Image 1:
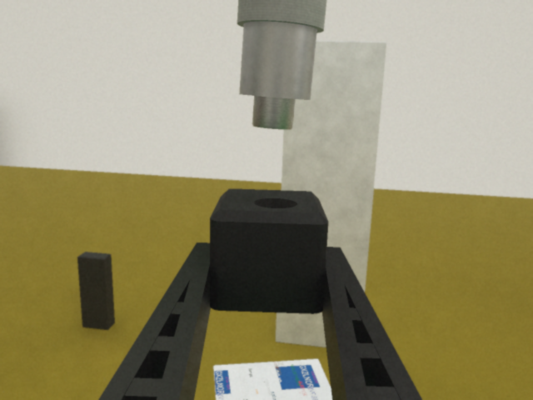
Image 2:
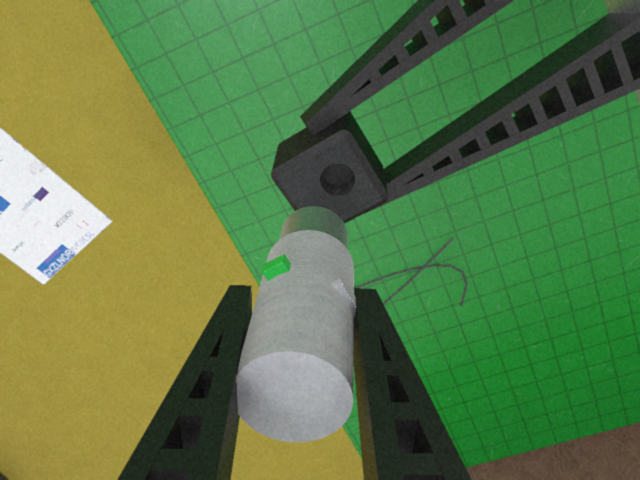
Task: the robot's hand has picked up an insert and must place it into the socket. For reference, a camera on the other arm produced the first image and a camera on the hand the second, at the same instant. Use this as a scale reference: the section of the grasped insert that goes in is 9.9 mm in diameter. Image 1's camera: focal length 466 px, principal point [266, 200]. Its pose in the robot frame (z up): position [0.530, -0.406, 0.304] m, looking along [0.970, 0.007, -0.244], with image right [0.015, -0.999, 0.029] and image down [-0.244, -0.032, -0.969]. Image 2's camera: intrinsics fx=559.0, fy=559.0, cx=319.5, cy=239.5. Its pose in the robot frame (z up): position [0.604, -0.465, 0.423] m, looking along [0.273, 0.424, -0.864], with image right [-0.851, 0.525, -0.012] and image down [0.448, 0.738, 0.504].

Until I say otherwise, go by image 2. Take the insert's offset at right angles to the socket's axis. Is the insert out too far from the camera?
Yes

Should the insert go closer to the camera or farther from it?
Closer

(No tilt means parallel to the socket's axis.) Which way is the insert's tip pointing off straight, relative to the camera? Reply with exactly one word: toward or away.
away

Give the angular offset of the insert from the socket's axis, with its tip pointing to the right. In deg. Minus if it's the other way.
2

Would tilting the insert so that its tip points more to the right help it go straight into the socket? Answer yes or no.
no

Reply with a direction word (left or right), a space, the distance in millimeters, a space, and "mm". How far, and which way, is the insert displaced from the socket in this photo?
left 6 mm

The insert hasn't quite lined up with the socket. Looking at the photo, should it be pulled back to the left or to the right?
It should be pulled back to the right.
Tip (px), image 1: [272, 127]
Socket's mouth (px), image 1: [275, 203]
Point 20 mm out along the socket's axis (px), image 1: [278, 116]
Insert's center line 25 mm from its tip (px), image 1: [281, 17]
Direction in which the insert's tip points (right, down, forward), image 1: [-0.08, 0.97, 0.22]
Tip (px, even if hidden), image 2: [316, 223]
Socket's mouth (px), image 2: [337, 179]
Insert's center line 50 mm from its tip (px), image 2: [299, 344]
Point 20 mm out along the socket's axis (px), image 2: [337, 212]
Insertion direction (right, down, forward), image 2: [0.03, -0.51, 0.86]
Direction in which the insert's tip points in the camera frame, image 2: [0.06, -0.48, 0.88]
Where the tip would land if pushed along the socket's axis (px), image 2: [317, 195]
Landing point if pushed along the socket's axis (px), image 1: [270, 195]
